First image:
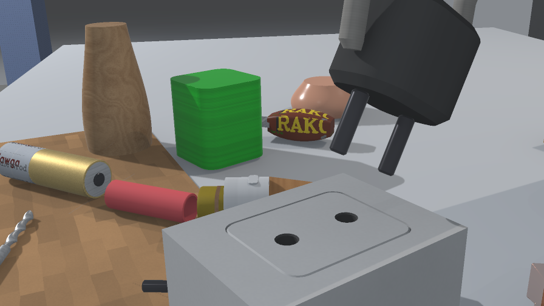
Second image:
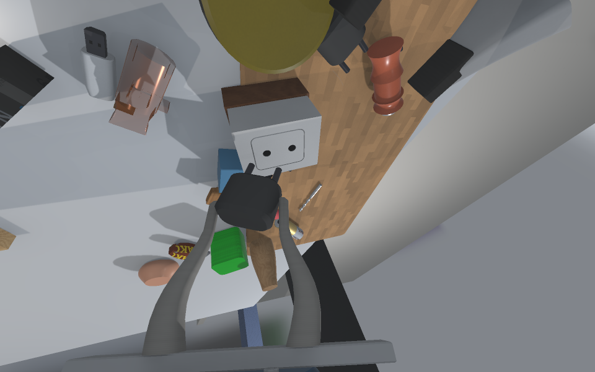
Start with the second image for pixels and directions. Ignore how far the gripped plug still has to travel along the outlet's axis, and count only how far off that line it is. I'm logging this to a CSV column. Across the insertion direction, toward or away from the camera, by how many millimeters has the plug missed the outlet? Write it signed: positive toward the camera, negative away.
2.9
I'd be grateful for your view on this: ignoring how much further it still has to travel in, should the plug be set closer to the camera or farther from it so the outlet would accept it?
farther
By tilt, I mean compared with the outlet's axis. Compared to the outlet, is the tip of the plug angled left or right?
Right.
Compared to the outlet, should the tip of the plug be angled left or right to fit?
Left.
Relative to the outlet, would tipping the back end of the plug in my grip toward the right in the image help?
Yes
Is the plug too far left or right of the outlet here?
left
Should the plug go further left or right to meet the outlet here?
right
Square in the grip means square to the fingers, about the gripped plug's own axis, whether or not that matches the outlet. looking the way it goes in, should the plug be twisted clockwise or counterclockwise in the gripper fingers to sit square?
counterclockwise
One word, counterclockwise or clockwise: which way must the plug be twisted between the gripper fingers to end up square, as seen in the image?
counterclockwise
